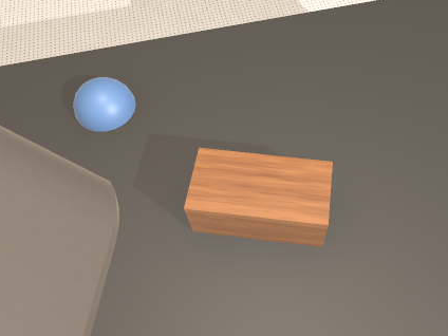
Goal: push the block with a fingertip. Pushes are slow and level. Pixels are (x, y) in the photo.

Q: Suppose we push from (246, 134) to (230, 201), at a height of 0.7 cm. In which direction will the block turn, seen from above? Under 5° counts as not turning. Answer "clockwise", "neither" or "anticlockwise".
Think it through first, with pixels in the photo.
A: In the photo, it goes mostly down.
The center of mass is at (261, 197). Projected to the push's height, it's at (261, 205).
The push's line passes left of the center of mass.
Pushing down, left of the center of mass, turns it counterclockwise.
Answer: anticlockwise
